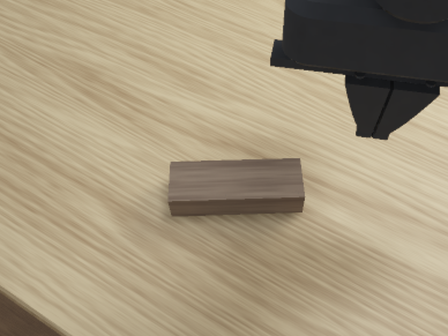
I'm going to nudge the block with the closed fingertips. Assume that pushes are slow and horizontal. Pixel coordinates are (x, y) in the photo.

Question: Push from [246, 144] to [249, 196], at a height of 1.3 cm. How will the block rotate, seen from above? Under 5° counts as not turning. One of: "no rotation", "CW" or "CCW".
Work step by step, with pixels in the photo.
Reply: In the photo, it goes mostly down.
The center of mass is at [236, 187].
The push's line passes right of the center of mass.
Pushing down, right of the center of mass, turns it clockwise.
Answer: CW
